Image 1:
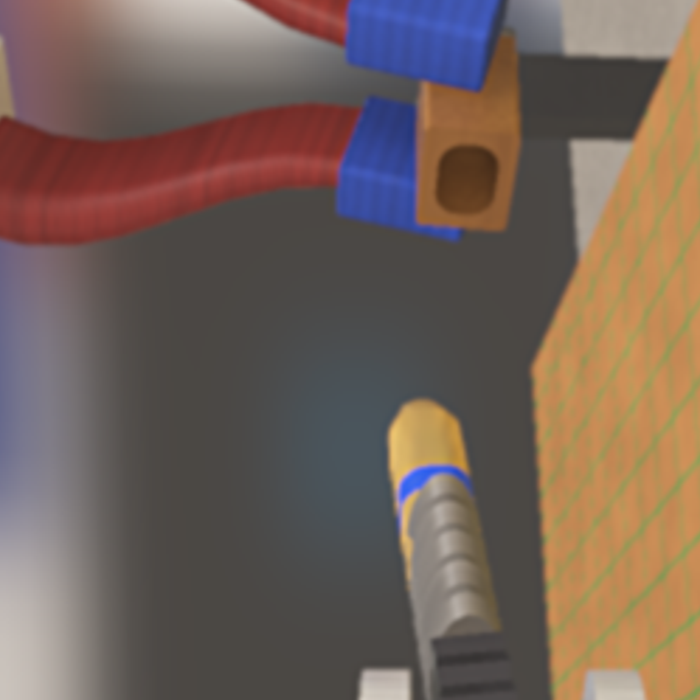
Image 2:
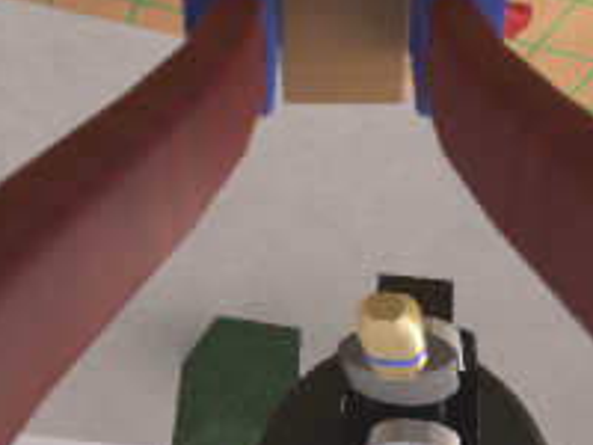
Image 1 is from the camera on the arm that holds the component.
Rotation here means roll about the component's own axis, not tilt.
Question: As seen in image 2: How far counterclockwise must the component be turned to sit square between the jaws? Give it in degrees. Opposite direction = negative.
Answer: 0
